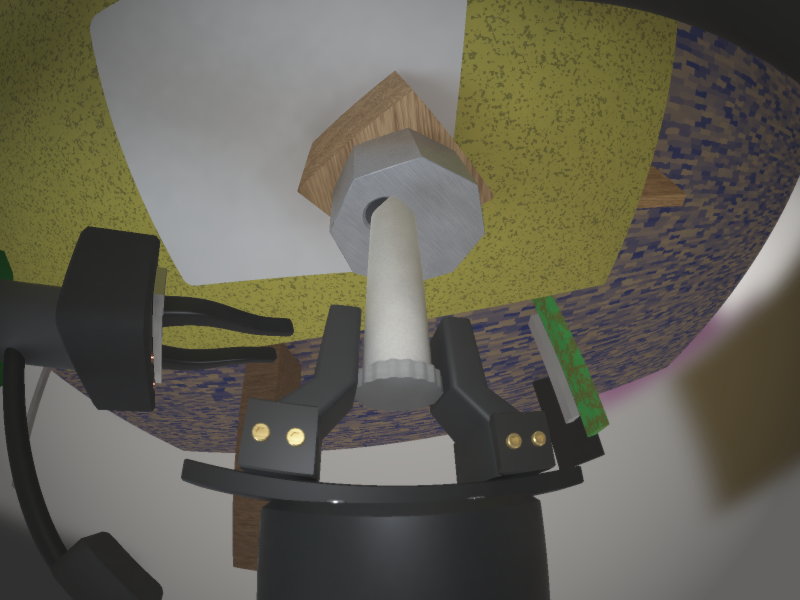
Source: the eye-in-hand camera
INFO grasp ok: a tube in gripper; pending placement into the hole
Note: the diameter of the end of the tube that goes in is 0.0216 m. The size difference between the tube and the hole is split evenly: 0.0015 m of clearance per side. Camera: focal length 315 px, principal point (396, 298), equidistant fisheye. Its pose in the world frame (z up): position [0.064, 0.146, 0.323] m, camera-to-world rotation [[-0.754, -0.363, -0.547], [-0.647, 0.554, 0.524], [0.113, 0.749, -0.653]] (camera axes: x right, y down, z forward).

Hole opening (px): (385, 216)
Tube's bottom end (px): (393, 200)
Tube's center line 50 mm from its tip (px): (394, 265)
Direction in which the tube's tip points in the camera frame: [-0.02, -0.76, 0.65]
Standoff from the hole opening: 19.8 mm
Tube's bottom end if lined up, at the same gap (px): (388, 235)
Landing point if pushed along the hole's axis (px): (389, 182)
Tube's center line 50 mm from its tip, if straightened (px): (405, 263)

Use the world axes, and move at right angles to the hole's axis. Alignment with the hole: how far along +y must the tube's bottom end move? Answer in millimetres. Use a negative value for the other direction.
19.5

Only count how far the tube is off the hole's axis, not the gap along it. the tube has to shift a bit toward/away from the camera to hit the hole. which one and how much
away, 22.7 mm

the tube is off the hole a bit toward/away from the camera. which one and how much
toward, 22.7 mm

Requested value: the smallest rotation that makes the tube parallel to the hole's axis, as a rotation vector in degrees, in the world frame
[4, -4, 0]

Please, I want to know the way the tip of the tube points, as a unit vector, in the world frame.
[-0.06, -0.07, -1.00]

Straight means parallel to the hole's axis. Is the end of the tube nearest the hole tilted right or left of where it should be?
right
